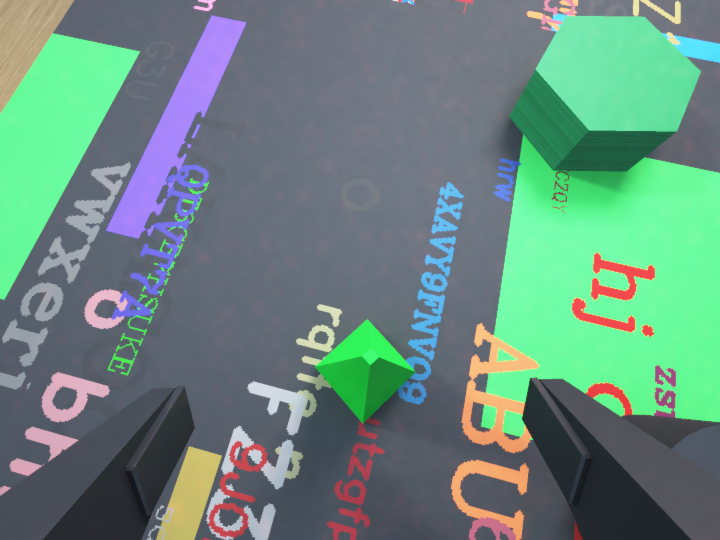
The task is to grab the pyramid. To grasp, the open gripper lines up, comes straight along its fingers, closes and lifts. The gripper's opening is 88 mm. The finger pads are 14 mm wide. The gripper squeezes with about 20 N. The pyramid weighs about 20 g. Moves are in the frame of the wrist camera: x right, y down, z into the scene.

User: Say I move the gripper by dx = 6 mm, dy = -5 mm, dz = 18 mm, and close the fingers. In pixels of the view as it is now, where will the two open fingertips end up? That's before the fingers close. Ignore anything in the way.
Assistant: (237, 368) and (520, 361)

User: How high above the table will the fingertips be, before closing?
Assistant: 38 mm

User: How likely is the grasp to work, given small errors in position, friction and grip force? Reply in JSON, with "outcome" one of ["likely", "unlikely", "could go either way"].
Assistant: {"outcome": "likely"}
